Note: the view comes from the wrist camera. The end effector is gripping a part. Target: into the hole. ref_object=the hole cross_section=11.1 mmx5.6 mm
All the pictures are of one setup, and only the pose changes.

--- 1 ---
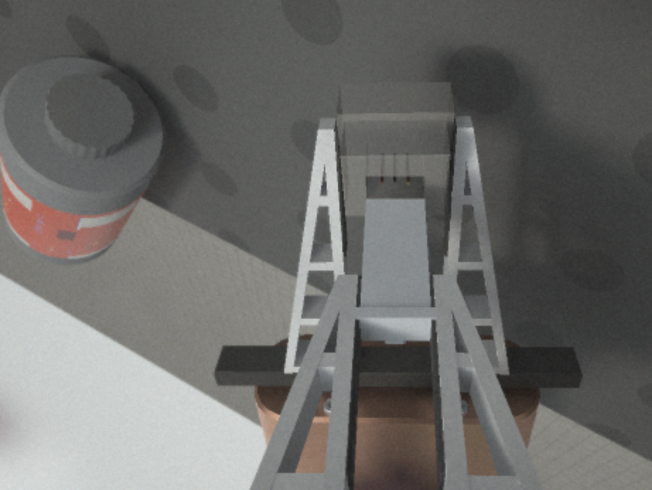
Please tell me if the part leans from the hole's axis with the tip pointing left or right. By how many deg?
0.0°
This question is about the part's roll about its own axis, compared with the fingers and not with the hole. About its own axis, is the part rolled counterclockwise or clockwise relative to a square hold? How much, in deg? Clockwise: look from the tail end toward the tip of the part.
0.0°
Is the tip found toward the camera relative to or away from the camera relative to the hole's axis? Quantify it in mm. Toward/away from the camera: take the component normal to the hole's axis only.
0.0 mm
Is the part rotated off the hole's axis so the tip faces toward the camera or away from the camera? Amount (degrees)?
0.0°
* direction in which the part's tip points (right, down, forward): [0.03, -0.73, 0.69]

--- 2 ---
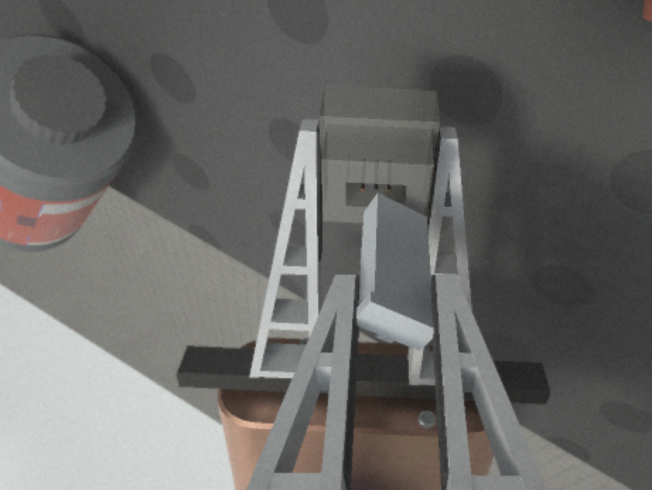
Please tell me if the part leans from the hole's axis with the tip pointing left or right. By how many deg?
0.0°
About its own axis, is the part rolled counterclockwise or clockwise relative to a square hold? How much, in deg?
31.8° clockwise
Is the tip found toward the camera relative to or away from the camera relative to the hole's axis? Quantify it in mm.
1.7 mm away
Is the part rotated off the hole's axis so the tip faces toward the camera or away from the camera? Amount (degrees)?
3.1° away
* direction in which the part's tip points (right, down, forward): [0.03, -0.69, 0.73]

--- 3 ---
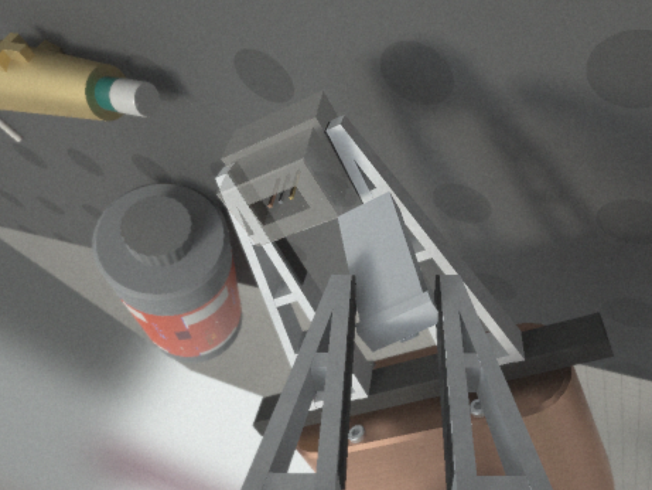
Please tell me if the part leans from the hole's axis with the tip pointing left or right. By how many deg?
13.7° left
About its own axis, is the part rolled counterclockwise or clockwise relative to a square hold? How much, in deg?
23.8° counterclockwise
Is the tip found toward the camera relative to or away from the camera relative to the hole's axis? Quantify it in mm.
7.2 mm toward
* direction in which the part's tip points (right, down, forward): [-0.17, -0.69, 0.70]

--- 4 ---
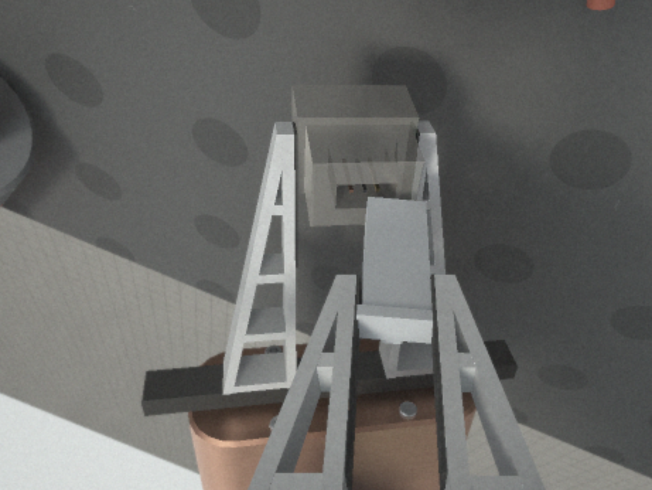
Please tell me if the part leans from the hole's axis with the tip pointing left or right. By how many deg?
11.2° right
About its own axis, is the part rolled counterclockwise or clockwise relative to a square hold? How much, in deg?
7.1° clockwise
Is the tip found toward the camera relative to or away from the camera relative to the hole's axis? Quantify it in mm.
2.7 mm away
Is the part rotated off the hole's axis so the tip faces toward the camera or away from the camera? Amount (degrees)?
3.9° away
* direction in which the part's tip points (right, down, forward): [0.03, -0.73, 0.69]

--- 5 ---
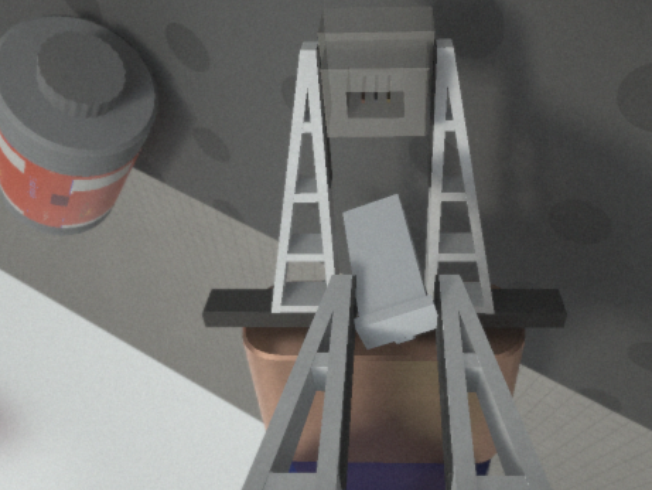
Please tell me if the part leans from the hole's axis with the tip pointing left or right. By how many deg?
9.2° left
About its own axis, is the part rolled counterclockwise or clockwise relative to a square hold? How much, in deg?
16.2° counterclockwise
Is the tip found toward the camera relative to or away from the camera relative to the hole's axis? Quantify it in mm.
10.8 mm away
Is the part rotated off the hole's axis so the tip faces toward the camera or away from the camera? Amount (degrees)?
2.6° away
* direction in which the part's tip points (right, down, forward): [-0.13, -0.70, 0.71]
